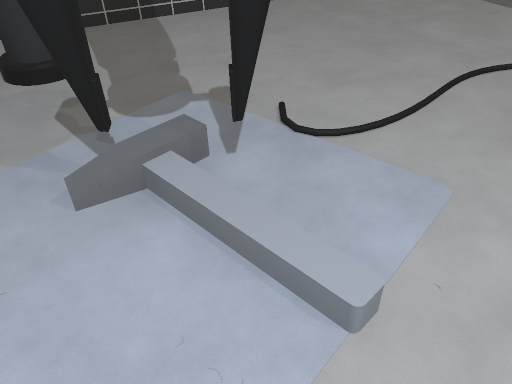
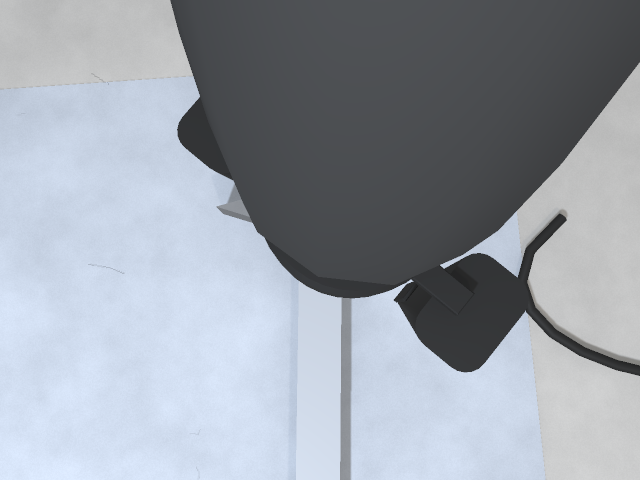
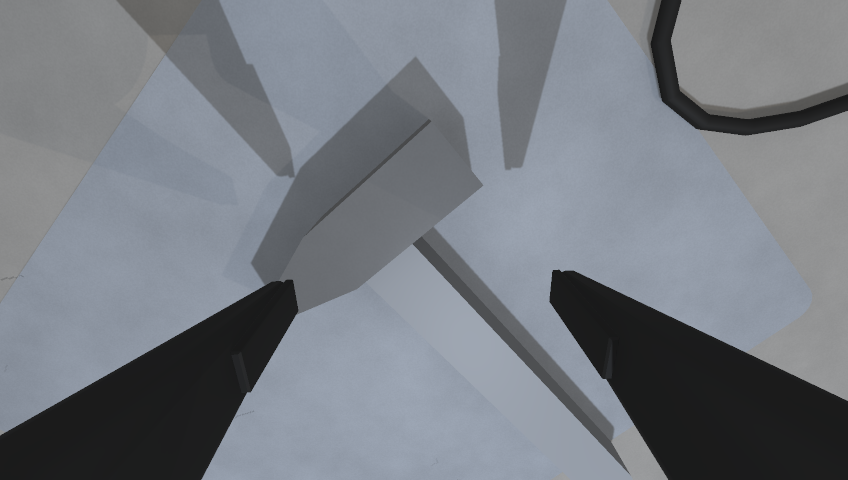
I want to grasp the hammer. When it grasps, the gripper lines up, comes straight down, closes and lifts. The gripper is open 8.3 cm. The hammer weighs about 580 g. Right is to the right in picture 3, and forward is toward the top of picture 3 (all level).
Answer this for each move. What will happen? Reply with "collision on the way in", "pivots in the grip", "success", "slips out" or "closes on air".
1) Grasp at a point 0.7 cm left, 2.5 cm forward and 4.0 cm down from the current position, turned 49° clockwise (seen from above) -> success
